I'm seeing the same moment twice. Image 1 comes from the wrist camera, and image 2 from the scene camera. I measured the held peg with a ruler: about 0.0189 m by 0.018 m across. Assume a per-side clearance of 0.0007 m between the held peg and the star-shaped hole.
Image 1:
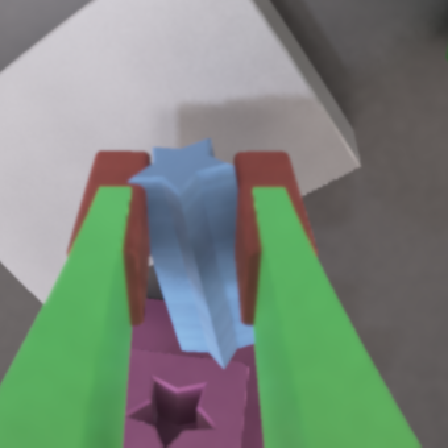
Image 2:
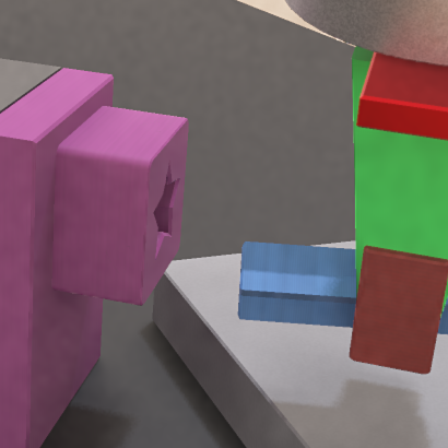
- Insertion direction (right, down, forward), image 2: [-0.97, -0.15, 0.20]
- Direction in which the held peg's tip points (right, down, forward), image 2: [-1.00, -0.07, 0.04]
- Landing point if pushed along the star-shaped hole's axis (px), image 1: [219, 387]
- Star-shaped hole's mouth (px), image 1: [172, 410]

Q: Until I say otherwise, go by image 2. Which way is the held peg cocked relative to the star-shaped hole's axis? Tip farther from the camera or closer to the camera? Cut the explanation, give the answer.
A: Closer

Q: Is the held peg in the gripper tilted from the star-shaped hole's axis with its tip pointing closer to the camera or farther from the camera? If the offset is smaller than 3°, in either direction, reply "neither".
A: Closer

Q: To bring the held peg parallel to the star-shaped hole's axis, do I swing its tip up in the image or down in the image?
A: Up

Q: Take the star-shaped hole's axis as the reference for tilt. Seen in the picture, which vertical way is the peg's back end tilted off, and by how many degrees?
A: Up, 6°
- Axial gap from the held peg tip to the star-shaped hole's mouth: 21.7 mm
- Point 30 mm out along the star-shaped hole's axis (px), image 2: [287, 229]
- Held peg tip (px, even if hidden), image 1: [222, 337]
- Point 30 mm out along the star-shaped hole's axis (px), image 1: [167, 339]
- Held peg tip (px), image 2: [240, 276]

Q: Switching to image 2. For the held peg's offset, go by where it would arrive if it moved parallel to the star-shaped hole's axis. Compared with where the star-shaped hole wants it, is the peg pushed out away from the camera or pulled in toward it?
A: Pulled in
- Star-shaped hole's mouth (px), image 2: [166, 209]
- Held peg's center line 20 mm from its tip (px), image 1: [207, 279]
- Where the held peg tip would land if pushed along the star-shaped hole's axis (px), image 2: [151, 261]
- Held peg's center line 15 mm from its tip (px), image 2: [304, 281]

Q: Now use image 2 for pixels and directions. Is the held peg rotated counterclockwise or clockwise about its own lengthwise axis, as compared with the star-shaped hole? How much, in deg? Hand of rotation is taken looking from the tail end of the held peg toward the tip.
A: 9° counterclockwise

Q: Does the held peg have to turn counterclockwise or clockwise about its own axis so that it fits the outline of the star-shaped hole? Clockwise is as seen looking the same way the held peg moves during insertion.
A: Clockwise

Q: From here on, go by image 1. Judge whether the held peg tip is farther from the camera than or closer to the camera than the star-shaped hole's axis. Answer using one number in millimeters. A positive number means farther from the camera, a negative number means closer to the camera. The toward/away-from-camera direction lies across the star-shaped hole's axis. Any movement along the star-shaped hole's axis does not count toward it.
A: 7.4

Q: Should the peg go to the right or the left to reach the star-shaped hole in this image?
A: The left
